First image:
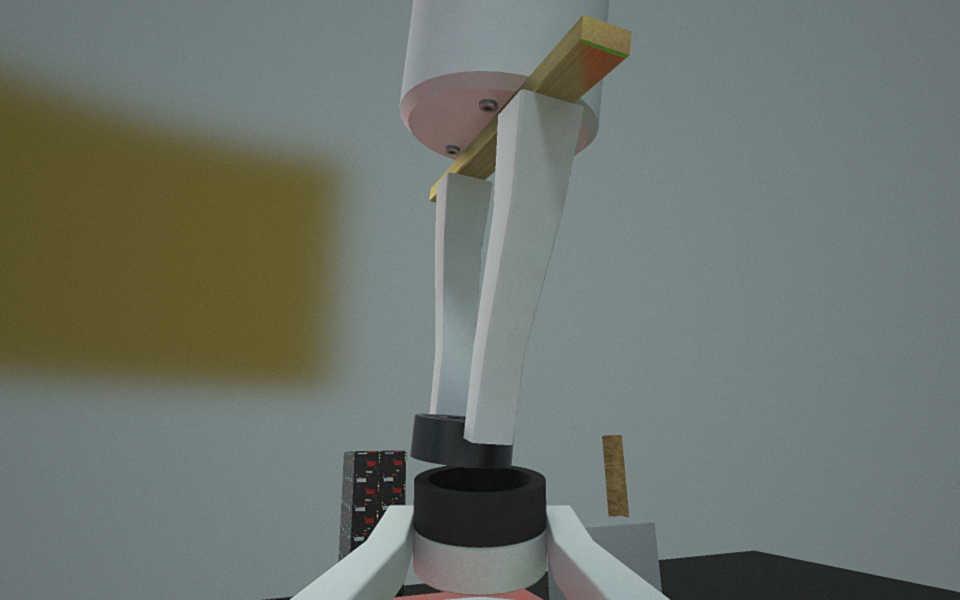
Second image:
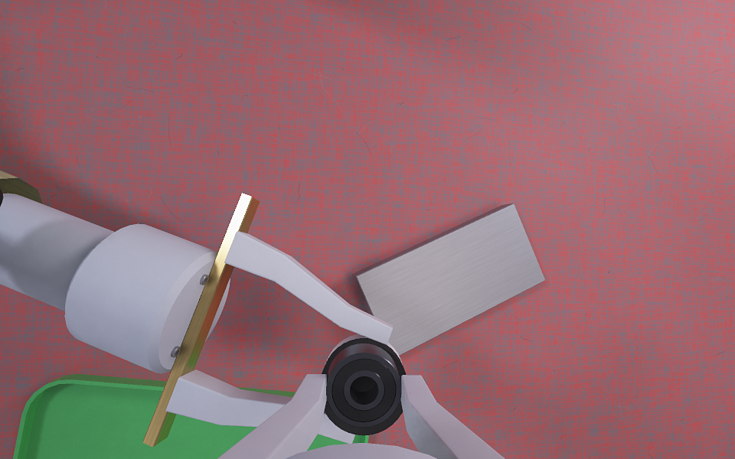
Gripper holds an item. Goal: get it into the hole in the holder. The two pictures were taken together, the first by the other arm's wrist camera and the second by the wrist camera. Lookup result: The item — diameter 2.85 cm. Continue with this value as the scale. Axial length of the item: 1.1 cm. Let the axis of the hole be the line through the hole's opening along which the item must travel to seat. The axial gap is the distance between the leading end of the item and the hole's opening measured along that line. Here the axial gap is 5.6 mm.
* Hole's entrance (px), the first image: (480, 478)
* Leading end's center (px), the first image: (461, 459)
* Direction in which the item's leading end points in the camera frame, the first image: [-0.09, 0.98, -0.17]
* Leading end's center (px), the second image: (362, 378)
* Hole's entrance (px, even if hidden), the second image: (363, 388)
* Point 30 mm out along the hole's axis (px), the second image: (363, 416)
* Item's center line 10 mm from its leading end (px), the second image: (364, 389)
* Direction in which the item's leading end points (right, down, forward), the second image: [-0.05, -0.03, 1.00]
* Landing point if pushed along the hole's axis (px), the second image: (363, 374)
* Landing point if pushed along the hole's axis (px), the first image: (460, 480)

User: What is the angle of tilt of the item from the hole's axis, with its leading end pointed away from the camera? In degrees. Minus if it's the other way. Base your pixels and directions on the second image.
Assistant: -7

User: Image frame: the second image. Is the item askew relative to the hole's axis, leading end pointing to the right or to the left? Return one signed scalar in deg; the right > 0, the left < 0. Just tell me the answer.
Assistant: -3

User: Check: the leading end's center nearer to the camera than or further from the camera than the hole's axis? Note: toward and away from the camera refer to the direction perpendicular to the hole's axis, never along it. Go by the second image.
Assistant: Nearer

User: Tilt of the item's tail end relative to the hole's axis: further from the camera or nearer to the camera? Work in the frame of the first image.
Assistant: Further

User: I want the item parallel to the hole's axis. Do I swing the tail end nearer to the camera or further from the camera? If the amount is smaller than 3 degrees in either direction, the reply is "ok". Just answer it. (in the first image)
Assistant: Nearer

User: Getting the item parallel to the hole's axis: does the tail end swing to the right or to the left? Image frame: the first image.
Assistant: Left

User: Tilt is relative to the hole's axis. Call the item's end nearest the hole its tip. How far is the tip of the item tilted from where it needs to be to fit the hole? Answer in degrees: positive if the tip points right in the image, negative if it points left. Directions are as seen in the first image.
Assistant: -5°
